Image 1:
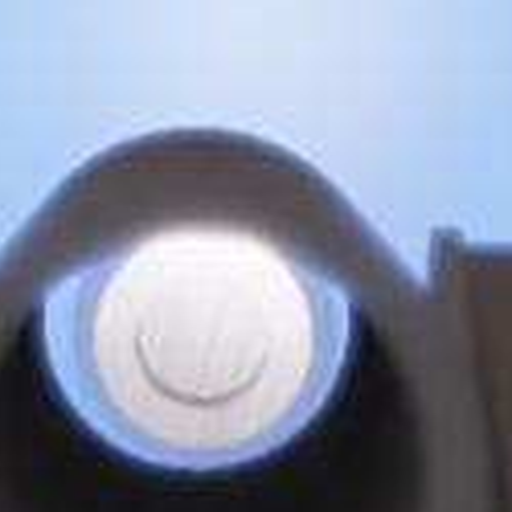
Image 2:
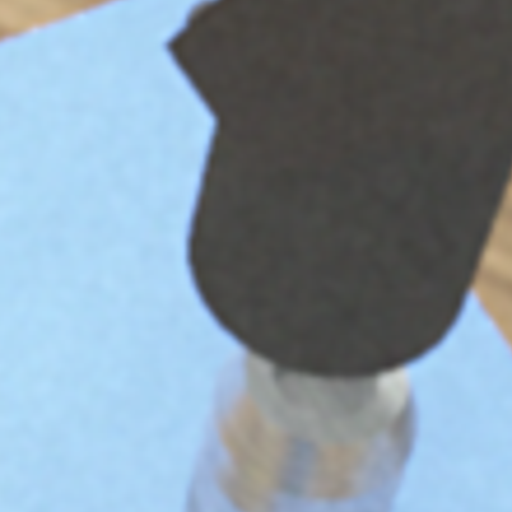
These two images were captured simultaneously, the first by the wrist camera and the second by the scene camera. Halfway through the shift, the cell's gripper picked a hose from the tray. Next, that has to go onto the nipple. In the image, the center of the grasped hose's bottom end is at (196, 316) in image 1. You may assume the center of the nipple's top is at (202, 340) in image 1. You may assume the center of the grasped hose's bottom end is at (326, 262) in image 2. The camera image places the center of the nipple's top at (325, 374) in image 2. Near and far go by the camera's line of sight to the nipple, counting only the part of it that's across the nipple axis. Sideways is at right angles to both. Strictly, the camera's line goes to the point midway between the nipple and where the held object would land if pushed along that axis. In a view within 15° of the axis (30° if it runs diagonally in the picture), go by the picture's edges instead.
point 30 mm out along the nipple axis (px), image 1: (186, 414)
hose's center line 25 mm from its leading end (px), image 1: (196, 376)
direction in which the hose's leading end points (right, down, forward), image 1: [0.00, -0.04, 1.00]
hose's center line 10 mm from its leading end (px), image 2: (355, 166)
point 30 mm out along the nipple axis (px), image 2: (407, 95)
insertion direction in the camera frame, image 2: [0.05, 0.57, 0.82]
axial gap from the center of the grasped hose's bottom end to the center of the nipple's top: 11 mm
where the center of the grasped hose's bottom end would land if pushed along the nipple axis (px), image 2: (301, 353)
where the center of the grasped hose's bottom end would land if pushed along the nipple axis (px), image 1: (201, 297)

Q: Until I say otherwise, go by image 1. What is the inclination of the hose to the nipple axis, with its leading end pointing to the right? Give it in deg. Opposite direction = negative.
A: -1

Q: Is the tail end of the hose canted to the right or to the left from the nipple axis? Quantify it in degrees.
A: 1° right

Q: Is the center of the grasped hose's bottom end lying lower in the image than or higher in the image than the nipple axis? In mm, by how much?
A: 2 mm higher

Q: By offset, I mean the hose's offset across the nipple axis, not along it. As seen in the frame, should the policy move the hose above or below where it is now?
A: Below
